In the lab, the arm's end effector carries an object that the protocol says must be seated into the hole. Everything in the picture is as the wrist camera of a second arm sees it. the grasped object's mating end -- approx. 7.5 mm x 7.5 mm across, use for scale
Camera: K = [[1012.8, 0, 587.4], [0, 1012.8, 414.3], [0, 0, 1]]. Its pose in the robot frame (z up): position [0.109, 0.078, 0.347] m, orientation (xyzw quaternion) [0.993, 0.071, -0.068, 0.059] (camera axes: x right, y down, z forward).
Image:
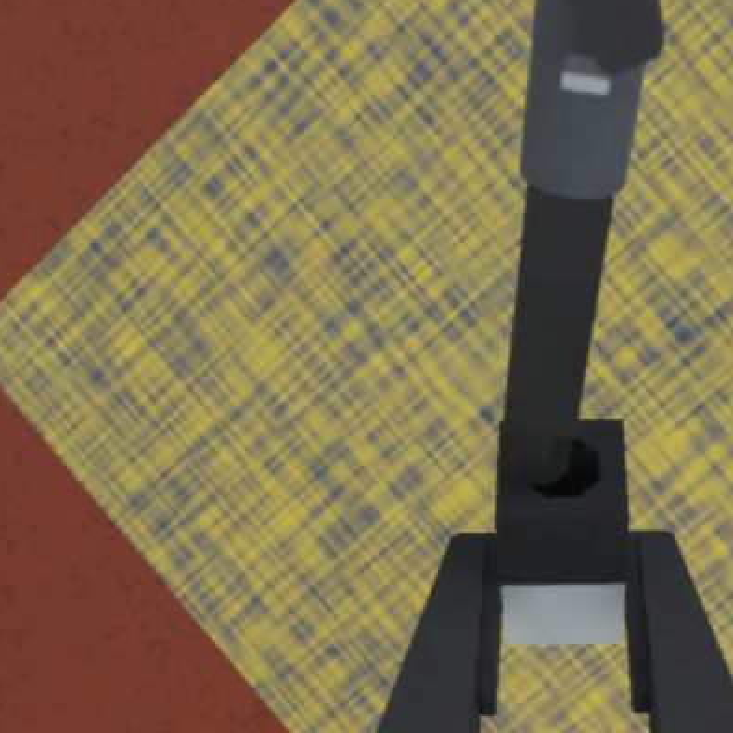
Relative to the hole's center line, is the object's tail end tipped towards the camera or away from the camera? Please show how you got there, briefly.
If it were straight, the object would be seen about 41° from end-on
It's seen about 48° from end-on
Its tail end leans 48 - 41 = 7° away from the camera, so its tip points towards the camera
Answer: away

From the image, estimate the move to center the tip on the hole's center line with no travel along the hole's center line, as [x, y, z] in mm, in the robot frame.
[3.0, 0.4, -0.5]

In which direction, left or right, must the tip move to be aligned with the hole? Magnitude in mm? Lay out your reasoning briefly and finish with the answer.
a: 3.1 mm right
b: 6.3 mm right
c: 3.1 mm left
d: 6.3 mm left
Tip at x=534, y=462, hole at x=561, y=466
Gap along the axis ≈ 0.8 mm
Pushed straight in, it lands at x=534, y=466
Its miss has a component of 27.2 px left
Scale that way ≈ 8.91 px/mm
Offset = 27.2 / 8.91 = 3.1 mm
Answer: a

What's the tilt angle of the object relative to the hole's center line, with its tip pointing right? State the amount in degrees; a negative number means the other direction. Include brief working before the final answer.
Tip at x=534, y=462
30 mm back along its center line: x=565, y=224
If it were straight, that would be at x=525, y=244
The difference has a component of 41.0 px right
At about 10.9 px/mm, that's 41.0 / 10.9 = 3.8 mm
Its tail end leans asin(3.8 / 30) = 7° that way, so its tip points left
Answer: -7

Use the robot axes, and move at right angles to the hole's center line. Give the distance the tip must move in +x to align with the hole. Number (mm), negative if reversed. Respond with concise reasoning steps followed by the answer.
Move right ≈ 3.1 mm, along [0.97, 0.15, -0.19]
Move away from the camera ≈ -0.1 mm, along [-0.24, 0.62, -0.75]
x: 3.1 × 0.97 + -0.1 × -0.24 = 3.0 mm
Answer: +3.0

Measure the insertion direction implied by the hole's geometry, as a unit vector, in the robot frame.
[0.00, -0.77, -0.64]
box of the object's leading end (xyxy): [502, 440, 566, 484]
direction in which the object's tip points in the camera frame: [-0.13, 0.77, 0.63]
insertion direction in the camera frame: [-0.01, 0.69, 0.72]
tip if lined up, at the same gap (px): x=561, y=462
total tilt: 10°
